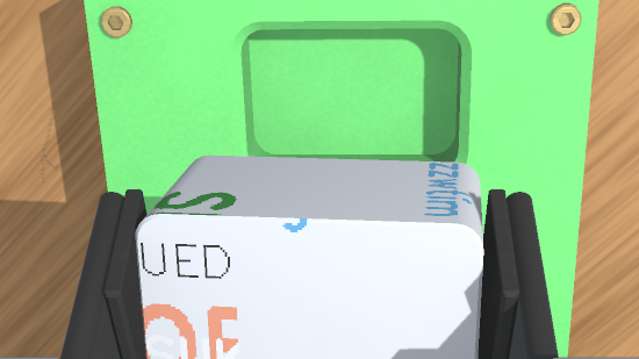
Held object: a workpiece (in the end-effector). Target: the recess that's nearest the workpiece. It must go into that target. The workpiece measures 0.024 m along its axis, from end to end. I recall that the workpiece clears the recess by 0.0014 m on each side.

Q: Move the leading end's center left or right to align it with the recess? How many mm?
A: 0.3 mm left

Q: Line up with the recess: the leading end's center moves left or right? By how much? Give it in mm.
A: 0.3 mm left

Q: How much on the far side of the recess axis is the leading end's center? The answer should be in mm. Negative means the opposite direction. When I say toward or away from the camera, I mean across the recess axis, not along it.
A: 1.2

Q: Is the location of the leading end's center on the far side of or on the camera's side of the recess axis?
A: far side

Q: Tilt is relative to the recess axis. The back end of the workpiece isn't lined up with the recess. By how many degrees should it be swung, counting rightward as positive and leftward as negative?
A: +4°

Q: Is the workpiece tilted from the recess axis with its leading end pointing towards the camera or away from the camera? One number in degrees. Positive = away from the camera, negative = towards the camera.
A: 2

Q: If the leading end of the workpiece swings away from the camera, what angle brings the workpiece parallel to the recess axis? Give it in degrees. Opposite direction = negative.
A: -2

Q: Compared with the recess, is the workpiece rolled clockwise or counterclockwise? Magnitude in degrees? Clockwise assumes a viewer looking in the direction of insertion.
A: 1° clockwise

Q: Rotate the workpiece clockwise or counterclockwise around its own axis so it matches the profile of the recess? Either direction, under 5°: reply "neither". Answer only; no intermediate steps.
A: neither
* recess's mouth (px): (351, 105)
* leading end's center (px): (332, 248)
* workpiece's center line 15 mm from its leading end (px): (318, 294)
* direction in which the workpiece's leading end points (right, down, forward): [0.09, -0.41, 0.91]
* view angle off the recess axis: 15°
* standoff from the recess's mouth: 63.3 mm
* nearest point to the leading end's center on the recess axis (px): (331, 240)
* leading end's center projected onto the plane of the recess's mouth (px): (351, 112)
